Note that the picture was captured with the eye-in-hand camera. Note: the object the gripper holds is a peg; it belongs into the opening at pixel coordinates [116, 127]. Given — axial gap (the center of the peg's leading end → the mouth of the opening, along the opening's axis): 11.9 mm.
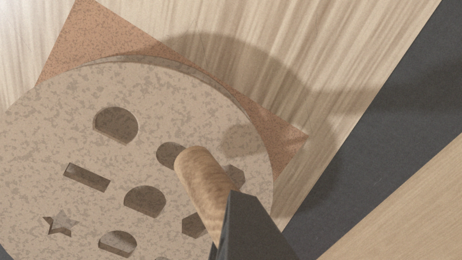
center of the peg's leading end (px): (192, 162)
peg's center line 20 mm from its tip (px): (206, 183)
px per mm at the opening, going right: 1.9
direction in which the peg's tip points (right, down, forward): [-0.46, -0.45, 0.77]
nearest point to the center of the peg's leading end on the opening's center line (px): (111, 135)
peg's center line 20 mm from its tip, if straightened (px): (193, 181)
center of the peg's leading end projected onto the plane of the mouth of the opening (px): (192, 153)
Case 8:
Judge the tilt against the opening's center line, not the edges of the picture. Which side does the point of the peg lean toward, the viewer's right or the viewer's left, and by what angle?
The viewer's left, 21.6°
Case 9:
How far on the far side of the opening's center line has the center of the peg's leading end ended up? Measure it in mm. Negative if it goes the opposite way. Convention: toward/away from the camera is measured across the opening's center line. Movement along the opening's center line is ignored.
4.4
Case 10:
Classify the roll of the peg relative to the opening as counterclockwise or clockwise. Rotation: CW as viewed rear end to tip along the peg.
counterclockwise
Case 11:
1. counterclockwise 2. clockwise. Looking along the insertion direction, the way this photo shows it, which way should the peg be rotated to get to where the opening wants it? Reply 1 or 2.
2
